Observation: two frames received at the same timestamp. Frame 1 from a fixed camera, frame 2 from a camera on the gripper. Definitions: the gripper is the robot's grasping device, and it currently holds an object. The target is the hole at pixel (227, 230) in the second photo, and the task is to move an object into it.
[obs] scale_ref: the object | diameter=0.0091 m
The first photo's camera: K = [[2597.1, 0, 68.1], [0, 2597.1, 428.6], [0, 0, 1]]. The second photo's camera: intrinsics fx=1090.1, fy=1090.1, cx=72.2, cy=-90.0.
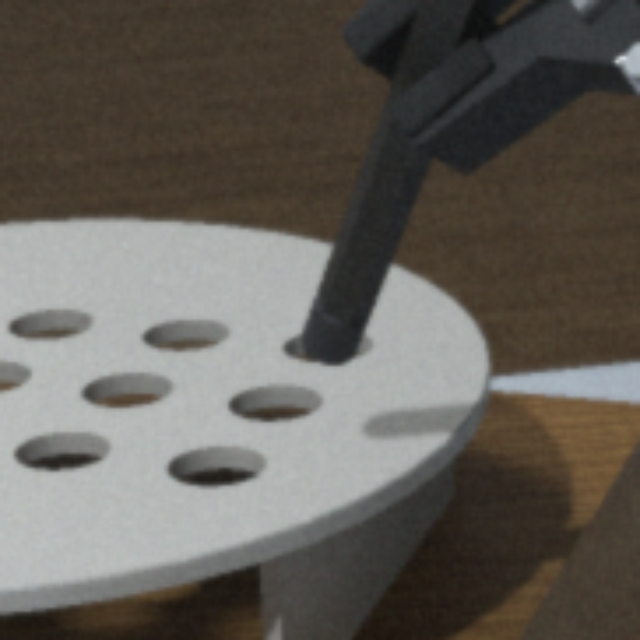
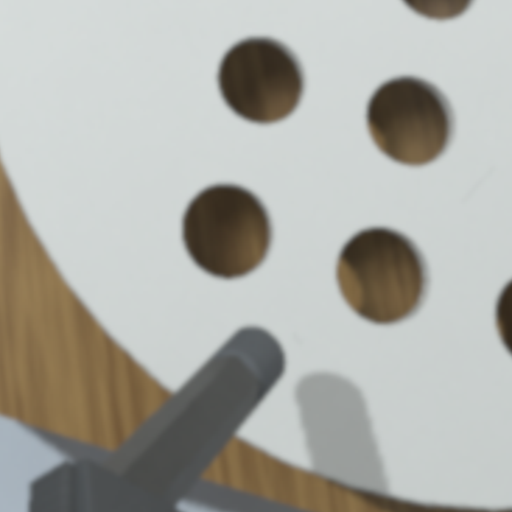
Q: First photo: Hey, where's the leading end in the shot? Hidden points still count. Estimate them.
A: (328, 346)
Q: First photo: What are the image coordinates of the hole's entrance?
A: (216, 466)
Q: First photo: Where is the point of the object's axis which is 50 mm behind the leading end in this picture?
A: (408, 132)
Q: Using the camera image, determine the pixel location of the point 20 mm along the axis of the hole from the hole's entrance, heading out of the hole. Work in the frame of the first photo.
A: (208, 349)
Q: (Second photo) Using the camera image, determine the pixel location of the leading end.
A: (258, 353)
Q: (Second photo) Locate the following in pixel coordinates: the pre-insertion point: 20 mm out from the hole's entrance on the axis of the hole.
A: (244, 225)
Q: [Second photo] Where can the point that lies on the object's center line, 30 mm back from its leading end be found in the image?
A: (178, 442)
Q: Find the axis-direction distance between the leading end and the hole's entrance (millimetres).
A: 19.5 mm
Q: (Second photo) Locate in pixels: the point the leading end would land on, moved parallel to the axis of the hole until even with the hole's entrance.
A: (240, 345)
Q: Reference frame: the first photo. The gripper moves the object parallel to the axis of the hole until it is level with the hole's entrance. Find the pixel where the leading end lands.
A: (333, 460)
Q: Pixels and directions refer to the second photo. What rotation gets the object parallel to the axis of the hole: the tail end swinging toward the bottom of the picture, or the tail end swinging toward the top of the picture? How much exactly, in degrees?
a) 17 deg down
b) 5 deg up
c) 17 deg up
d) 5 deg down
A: c
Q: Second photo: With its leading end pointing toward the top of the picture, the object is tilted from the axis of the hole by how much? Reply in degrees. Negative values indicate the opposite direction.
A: 17
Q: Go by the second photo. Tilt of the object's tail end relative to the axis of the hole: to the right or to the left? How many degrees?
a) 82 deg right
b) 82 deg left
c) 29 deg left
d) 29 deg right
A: c
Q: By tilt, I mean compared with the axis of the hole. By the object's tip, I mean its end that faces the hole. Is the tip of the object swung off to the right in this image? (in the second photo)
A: Yes.
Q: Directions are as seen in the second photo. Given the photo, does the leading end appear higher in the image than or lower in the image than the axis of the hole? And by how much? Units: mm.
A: lower, 18.5 mm
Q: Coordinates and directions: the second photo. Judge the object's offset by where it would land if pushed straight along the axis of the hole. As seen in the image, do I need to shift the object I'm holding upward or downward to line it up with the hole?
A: upward
